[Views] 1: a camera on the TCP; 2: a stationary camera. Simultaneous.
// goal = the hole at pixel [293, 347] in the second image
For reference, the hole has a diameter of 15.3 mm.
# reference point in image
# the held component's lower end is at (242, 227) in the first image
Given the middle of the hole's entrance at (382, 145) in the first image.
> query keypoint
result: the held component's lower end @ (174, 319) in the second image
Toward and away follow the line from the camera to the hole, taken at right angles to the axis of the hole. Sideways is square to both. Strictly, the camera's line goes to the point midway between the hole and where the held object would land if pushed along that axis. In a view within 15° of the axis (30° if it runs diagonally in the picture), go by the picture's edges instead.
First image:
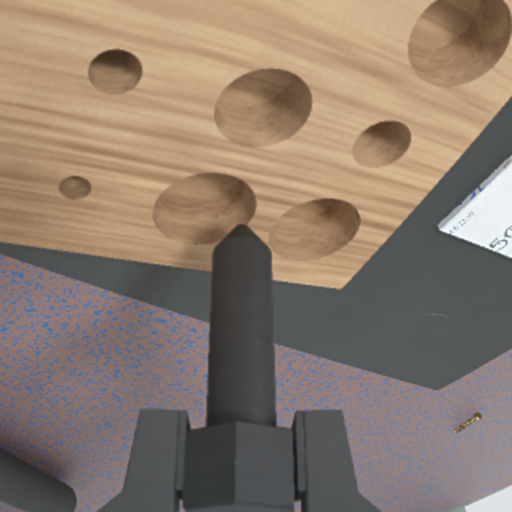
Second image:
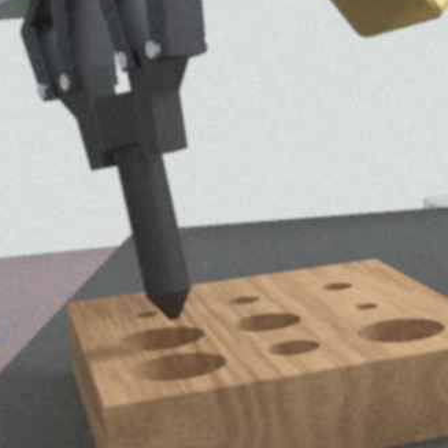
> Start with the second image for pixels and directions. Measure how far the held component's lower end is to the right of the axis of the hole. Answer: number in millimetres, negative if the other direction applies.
-33.2

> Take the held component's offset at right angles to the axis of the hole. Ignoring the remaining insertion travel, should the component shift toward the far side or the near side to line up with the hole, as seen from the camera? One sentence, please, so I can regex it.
It should shift toward the near side.

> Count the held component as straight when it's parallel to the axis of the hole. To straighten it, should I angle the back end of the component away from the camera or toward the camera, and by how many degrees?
Toward the camera, 8 degrees

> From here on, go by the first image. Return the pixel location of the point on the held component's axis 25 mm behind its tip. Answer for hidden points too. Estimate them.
(241, 317)

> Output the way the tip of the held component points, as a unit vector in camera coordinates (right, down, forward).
[0.02, -0.80, 0.60]

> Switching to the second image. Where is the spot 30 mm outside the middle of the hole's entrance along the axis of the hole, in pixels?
(284, 244)

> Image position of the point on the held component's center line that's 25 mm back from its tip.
(156, 236)

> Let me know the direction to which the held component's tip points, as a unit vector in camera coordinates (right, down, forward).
[0.20, 0.98, 0.06]

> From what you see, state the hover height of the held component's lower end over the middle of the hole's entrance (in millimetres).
7.0

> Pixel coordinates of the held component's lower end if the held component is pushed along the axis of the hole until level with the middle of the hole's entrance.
(177, 342)

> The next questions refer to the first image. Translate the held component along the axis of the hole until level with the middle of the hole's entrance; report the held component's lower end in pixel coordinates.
(237, 206)
